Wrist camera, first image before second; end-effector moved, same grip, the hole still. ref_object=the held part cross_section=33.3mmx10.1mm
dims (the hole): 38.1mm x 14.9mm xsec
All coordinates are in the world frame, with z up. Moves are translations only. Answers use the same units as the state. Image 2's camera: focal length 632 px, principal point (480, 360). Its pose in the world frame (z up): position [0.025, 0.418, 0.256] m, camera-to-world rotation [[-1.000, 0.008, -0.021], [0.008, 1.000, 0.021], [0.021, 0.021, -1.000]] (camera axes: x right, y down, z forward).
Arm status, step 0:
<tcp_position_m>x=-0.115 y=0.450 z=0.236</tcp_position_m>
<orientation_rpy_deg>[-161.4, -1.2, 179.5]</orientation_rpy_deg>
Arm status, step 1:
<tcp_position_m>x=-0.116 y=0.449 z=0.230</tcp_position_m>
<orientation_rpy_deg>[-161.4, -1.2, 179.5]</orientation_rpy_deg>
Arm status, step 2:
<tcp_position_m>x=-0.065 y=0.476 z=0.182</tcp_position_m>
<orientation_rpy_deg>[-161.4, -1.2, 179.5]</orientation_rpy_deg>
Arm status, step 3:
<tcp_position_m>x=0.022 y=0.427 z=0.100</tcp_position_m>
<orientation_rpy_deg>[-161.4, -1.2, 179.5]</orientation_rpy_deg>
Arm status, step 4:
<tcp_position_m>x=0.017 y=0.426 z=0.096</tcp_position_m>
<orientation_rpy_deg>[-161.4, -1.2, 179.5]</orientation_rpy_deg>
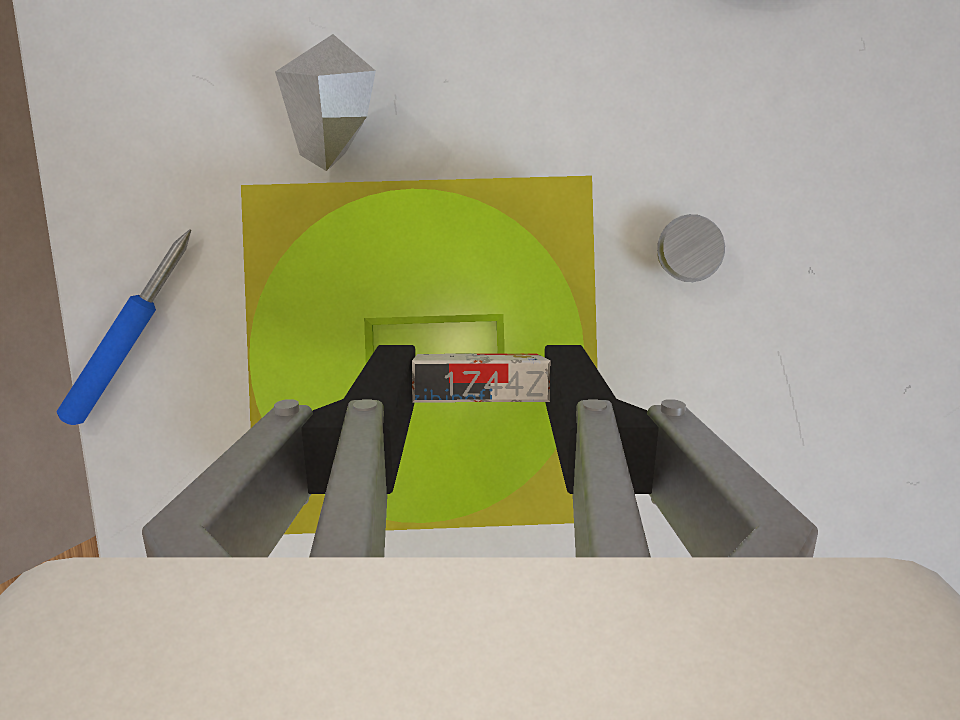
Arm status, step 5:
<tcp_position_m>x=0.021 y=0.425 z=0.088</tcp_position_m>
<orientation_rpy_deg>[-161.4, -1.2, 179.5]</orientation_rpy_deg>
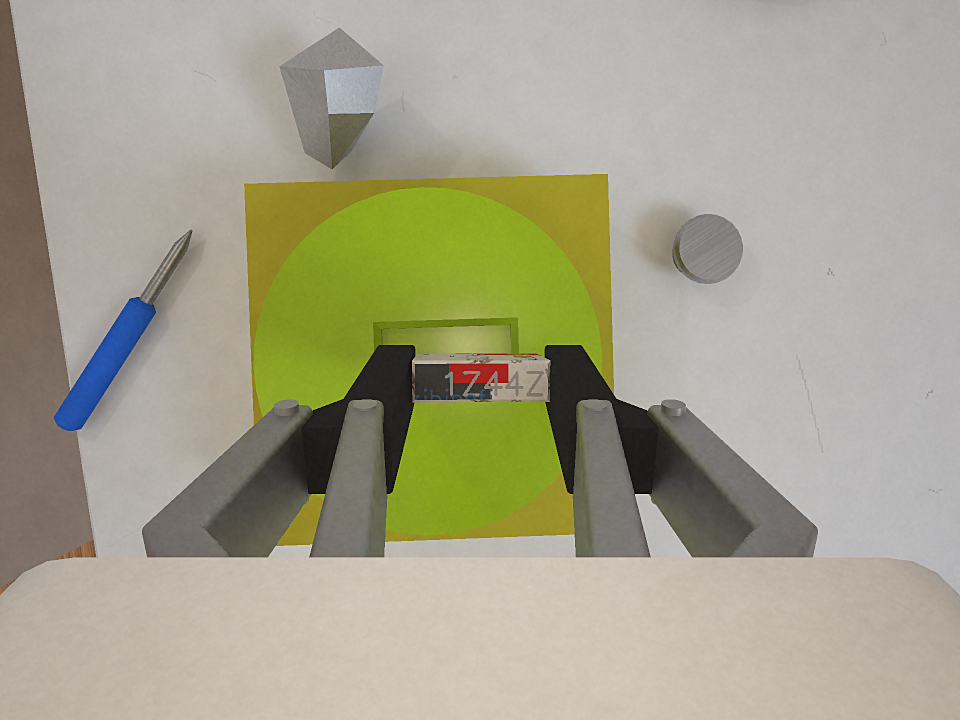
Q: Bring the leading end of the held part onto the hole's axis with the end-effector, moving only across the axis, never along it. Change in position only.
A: x=0.009 y=-0.005 z=0.000
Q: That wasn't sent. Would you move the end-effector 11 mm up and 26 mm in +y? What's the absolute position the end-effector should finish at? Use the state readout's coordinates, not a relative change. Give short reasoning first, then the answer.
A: Now at x=0.021 y=0.425 z=0.088
Move by x=0.000 y=0.026 z=0.011
x: 0.021 + 0.000 = 0.021
y: 0.425 + 0.026 = 0.451
z: 0.088 + 0.011 = 0.099
Answer: x=0.021 y=0.451 z=0.099
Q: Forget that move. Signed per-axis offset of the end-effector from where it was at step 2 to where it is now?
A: x=0.086 y=-0.051 z=-0.094
